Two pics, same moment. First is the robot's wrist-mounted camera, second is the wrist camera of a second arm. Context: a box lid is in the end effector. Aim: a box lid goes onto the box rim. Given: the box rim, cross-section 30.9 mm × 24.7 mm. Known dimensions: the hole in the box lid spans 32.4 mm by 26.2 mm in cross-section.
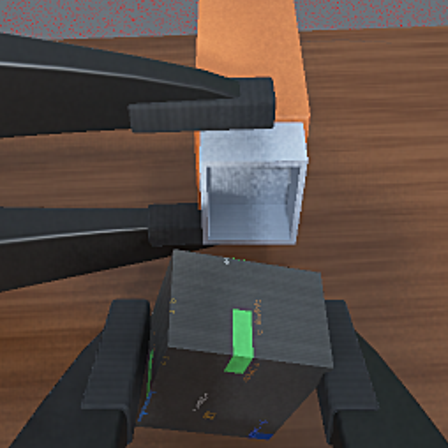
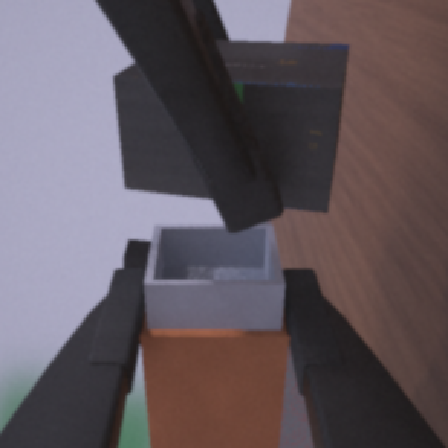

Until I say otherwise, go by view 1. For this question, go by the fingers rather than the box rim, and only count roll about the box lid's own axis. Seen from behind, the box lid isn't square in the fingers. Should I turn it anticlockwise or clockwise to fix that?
anticlockwise

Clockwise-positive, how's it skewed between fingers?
+15°

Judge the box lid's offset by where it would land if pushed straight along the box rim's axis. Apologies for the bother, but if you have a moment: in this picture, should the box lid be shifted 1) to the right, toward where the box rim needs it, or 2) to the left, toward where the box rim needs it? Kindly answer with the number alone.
1

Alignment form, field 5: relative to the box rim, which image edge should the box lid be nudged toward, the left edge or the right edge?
Right edge

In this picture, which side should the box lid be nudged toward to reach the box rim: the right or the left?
It should be nudged toward the right.

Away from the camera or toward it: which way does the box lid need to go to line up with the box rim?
toward

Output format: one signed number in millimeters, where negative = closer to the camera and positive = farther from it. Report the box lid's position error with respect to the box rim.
5.0

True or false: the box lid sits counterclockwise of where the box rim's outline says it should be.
False.

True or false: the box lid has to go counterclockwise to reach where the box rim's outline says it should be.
True.

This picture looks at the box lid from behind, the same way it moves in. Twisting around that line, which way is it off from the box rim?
Clockwise.
